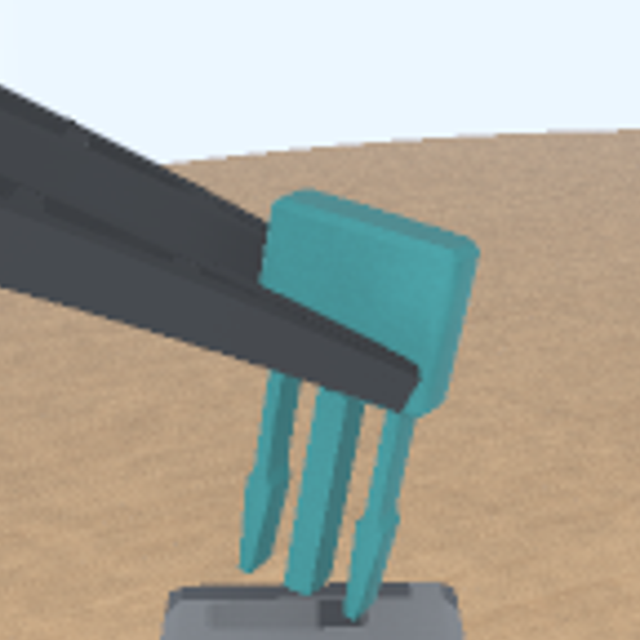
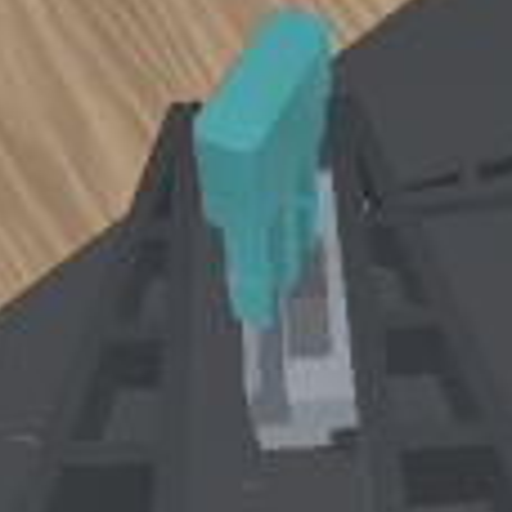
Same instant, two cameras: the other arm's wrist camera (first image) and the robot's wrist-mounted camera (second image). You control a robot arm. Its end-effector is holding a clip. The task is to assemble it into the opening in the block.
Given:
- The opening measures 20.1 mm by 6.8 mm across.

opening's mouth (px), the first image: (287, 613)
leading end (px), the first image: (306, 584)
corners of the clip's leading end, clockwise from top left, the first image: (237, 568), (260, 551), (376, 601), (355, 620)
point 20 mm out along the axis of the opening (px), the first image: (282, 467)
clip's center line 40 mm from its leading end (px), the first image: (363, 287)
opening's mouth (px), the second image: (305, 295)
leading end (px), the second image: (276, 278)
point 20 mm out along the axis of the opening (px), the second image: (298, 245)
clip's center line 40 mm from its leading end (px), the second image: (265, 113)
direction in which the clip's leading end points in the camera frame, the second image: [0.03, 0.66, 0.75]
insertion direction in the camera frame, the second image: [0.07, 0.52, 0.85]
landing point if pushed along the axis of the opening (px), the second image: (277, 282)
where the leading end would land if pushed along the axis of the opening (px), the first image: (306, 596)
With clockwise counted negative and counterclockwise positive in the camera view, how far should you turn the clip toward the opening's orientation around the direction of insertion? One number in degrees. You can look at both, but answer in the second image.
+29°
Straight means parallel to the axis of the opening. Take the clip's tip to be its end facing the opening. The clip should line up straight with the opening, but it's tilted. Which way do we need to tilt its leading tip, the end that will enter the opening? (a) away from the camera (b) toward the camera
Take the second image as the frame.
a
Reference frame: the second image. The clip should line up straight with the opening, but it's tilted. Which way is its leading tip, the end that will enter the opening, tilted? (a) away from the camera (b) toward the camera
b
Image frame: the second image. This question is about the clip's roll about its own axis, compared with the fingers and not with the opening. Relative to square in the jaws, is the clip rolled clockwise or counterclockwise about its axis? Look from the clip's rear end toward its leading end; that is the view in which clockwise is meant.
clockwise
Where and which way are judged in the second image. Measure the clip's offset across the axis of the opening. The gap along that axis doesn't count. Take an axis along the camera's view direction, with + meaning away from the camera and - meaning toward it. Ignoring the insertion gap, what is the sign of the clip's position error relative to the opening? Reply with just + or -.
+
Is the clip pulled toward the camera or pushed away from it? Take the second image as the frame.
pushed
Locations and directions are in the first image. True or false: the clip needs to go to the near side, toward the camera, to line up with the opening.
True
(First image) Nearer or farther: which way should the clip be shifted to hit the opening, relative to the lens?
Nearer
